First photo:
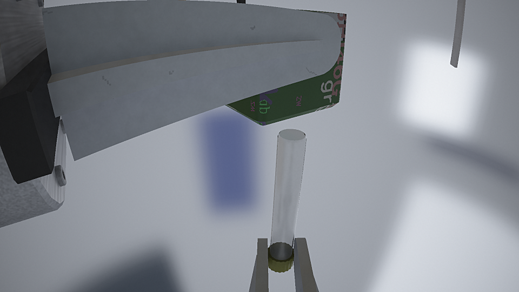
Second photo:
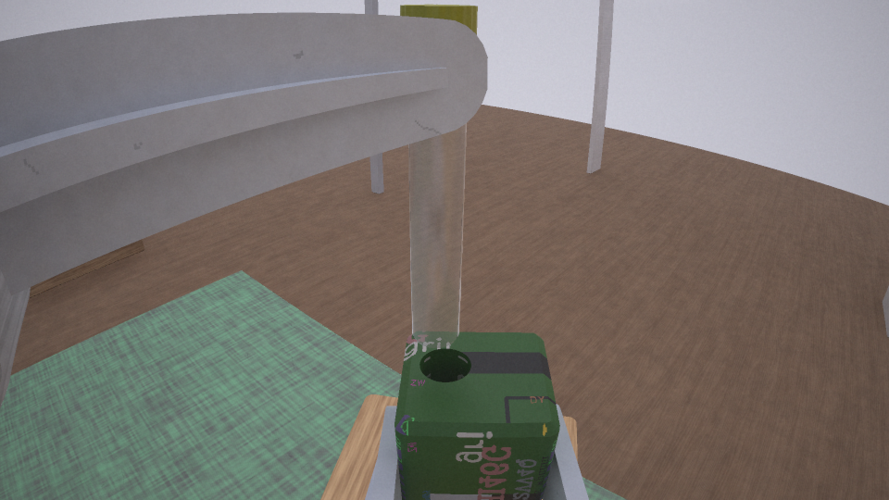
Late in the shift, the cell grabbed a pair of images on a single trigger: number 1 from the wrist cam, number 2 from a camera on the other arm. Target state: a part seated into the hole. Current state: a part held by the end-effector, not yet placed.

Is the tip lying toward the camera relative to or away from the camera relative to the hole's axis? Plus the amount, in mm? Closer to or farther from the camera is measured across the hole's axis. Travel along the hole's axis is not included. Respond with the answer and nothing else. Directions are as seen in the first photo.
toward, 2 mm
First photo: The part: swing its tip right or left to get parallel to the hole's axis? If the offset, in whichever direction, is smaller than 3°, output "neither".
neither
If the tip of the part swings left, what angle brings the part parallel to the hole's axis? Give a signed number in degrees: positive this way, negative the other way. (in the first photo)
1
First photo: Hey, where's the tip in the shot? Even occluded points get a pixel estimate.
(292, 134)
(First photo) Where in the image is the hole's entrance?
(291, 106)
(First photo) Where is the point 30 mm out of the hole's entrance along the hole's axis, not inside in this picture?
(287, 178)
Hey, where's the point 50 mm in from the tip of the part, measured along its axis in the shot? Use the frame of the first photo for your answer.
(282, 235)
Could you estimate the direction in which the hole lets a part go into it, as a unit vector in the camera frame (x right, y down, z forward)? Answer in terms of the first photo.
[0.00, -0.88, -0.47]
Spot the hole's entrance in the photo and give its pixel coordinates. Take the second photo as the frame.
(445, 364)
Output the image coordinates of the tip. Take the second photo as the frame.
(435, 334)
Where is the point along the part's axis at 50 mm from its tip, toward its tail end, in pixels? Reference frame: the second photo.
(437, 111)
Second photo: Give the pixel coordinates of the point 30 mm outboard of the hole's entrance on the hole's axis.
(446, 253)
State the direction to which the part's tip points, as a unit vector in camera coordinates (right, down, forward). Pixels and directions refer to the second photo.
[-0.01, 0.87, 0.49]
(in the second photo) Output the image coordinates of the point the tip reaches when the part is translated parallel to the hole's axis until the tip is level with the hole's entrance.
(435, 366)
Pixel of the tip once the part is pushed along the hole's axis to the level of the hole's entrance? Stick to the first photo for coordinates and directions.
(293, 108)
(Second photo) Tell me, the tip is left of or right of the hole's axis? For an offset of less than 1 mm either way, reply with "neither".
left
